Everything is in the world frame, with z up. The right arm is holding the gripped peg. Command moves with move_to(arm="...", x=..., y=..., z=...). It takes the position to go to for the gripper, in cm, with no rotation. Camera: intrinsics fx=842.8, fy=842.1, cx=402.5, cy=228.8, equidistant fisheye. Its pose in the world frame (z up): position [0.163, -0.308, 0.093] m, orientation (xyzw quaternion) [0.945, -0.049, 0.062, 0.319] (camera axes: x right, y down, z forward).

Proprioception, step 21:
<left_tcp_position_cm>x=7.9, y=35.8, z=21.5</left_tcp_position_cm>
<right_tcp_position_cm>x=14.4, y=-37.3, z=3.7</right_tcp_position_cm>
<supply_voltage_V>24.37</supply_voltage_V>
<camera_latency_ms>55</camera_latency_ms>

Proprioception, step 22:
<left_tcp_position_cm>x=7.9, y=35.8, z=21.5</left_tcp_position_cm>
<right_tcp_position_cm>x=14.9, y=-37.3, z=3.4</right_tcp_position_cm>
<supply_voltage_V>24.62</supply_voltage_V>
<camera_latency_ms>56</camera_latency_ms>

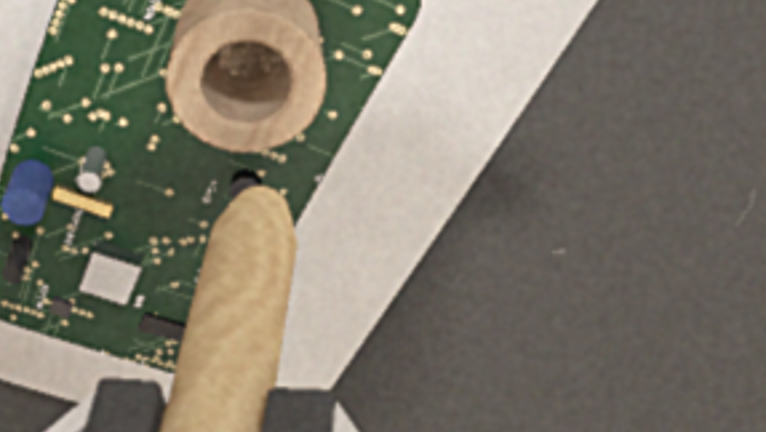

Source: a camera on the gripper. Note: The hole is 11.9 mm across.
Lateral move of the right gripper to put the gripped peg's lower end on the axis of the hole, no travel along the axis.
move_to(arm="right", x=14.9, y=-35.8, z=3.4)
